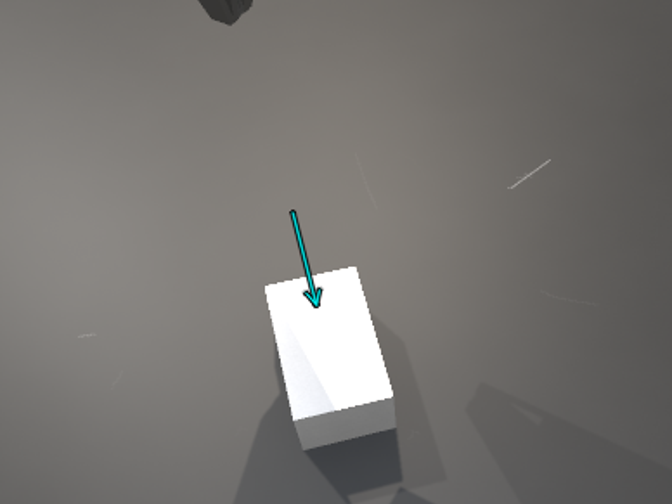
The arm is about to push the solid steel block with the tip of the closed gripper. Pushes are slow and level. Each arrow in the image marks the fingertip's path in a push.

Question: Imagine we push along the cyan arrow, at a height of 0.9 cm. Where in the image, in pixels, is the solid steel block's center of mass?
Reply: (329, 356)

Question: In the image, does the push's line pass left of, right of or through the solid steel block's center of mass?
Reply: Through it

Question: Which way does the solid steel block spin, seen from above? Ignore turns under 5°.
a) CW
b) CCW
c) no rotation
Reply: c
